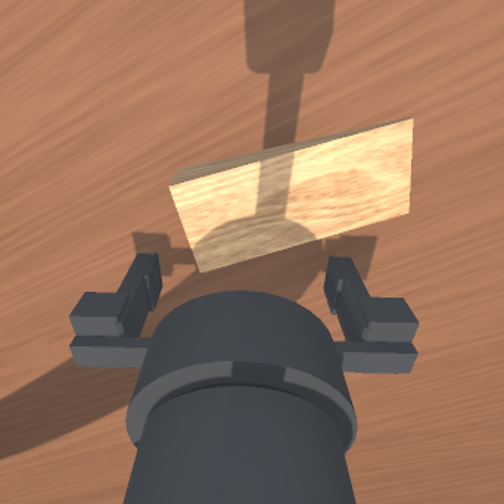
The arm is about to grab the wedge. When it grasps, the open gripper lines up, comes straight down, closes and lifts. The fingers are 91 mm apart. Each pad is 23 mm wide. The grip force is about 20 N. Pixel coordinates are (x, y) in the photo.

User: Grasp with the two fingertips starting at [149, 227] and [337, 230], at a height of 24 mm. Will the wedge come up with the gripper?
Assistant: No
